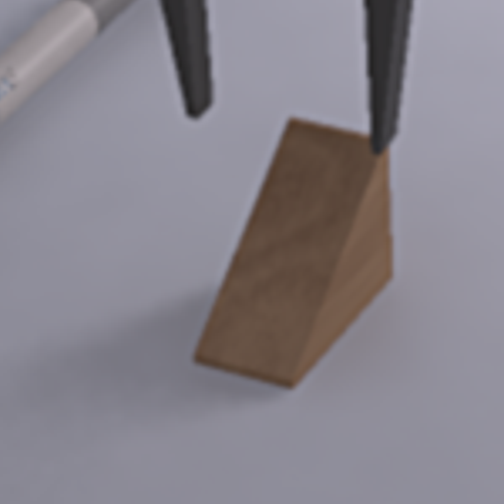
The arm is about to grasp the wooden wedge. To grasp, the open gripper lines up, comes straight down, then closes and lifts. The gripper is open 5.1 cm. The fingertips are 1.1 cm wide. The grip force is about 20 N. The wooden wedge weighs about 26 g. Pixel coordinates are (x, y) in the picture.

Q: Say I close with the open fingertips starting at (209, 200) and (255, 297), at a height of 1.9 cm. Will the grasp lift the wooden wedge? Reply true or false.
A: false
